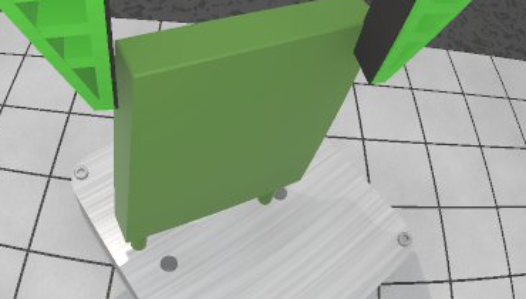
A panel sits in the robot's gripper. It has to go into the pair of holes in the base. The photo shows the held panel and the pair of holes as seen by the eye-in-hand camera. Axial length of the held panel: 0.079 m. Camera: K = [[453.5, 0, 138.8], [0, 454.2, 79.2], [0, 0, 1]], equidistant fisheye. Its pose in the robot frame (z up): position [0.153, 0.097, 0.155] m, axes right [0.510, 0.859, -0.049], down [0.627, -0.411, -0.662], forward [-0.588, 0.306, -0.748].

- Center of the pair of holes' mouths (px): (227, 227)
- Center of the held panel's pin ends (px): (204, 221)
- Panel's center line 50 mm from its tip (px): (238, 123)
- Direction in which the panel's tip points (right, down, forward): [-0.04, 0.70, 0.71]
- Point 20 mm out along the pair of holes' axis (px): (235, 200)
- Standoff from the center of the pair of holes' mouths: 3.0 mm
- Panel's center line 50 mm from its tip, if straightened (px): (220, 133)
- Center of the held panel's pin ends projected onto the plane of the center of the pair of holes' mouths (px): (204, 225)
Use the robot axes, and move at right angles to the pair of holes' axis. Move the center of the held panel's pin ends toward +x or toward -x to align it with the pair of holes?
+x
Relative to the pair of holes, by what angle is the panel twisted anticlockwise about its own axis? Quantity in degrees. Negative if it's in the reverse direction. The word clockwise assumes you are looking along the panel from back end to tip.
-10
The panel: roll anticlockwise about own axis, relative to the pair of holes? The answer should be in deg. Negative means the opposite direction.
-10
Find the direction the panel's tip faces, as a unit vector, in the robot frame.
[0.00, -0.11, -0.99]
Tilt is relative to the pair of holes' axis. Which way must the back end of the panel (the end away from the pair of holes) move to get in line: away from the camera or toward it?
Toward it
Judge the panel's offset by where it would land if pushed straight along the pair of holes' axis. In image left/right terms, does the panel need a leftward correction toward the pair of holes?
No
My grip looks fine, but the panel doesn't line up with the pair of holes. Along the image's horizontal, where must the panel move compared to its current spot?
To the right of it.
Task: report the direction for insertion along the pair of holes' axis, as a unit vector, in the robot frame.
[0.00, 0.00, -1.00]
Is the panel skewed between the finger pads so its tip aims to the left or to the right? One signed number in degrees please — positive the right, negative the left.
-4
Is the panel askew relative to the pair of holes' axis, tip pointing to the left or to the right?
Left
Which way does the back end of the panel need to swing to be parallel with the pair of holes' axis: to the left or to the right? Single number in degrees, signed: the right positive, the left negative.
-4
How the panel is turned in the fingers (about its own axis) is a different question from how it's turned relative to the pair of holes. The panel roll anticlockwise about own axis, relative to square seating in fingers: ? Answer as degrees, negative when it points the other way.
15
